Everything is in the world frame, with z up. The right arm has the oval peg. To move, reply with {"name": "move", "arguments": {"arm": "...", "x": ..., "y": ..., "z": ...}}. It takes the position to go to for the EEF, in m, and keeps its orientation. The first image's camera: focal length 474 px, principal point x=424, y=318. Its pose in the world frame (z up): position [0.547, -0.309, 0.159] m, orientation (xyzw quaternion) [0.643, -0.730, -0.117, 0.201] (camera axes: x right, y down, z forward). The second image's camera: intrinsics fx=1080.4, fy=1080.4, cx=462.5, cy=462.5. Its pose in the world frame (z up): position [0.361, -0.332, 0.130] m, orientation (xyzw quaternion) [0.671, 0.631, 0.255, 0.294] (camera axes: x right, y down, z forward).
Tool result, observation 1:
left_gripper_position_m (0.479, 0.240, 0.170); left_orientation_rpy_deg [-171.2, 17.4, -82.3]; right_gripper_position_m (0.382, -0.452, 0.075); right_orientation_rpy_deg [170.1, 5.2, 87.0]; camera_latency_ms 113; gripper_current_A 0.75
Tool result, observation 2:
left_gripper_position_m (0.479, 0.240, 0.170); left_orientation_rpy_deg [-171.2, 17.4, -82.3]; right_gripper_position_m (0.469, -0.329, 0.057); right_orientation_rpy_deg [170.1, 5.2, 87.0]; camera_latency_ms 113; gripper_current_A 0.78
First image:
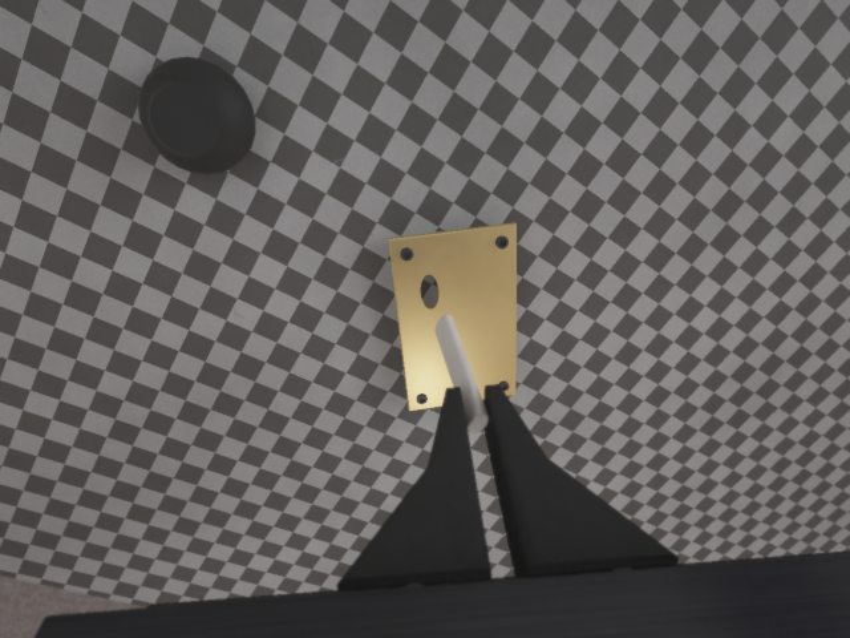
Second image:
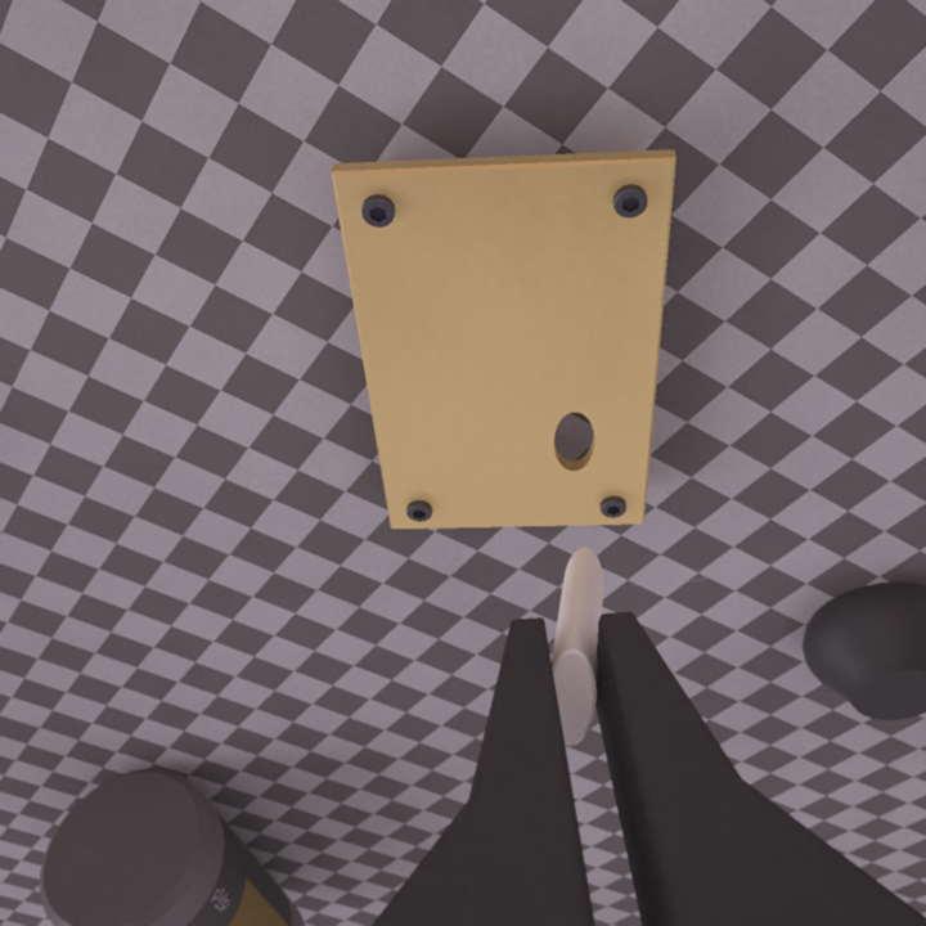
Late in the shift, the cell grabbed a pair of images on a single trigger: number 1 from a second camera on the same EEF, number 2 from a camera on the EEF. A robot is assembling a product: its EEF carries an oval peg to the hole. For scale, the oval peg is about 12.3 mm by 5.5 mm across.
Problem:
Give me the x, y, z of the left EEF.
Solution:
(0.479, 0.240, 0.170)
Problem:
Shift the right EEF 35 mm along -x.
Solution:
{"name": "move", "arguments": {"arm": "right", "x": 0.434, "y": -0.329, "z": 0.057}}
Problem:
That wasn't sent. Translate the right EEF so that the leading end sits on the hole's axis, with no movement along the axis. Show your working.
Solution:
Now at (0.469, -0.329, 0.057)
Move by (-0.001, 0.000, 0.000)
x: 0.469 - 0.001 = 0.468
y: -0.329 + 0.000 = -0.329
z: 0.057 + 0.000 = 0.057
Answer: {"name": "move", "arguments": {"arm": "right", "x": 0.468, "y": -0.329, "z": 0.057}}
